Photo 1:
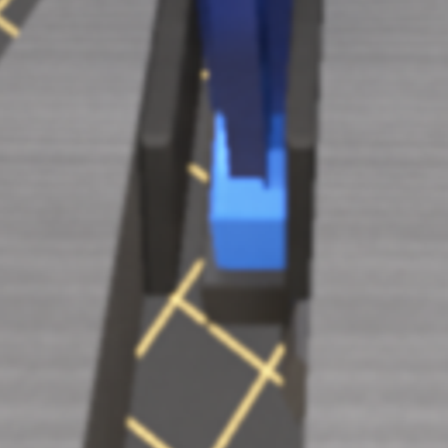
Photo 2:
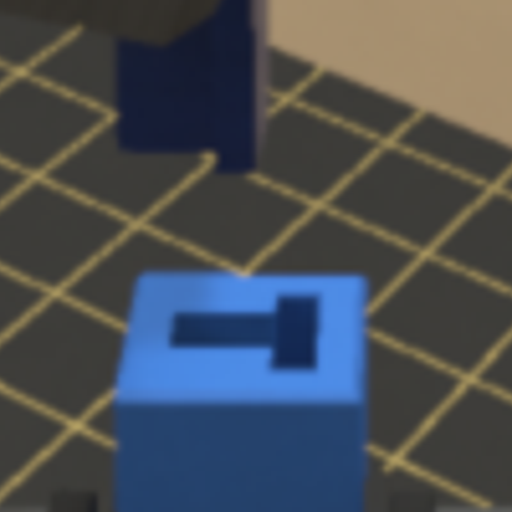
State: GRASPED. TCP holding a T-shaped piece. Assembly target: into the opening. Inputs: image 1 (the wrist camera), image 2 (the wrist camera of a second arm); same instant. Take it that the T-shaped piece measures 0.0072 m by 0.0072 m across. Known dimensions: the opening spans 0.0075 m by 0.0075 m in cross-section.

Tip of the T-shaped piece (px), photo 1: (252,133)
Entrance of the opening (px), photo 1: (285,143)
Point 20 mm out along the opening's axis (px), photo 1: (280,46)
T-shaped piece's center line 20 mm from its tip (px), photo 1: (243,28)
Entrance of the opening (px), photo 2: (244,330)
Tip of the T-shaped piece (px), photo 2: (192,139)
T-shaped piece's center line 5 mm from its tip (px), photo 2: (190,48)
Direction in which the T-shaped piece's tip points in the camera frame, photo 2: [-0.01, 0.96, 0.27]
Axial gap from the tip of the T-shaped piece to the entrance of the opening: 9 mm
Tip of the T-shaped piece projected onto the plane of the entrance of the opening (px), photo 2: (194,305)
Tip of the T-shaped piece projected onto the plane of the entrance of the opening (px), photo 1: (255,176)
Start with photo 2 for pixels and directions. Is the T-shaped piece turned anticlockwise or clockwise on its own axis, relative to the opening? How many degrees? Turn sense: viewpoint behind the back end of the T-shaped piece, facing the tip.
Clockwise, 3°
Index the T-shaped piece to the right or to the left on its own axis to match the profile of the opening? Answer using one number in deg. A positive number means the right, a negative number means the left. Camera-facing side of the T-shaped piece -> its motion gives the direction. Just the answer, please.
3
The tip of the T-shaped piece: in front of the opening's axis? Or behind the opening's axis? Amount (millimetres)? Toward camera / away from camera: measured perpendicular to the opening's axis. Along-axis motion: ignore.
Behind, 3 mm
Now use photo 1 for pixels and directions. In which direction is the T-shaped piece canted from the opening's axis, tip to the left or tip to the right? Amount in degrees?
0°
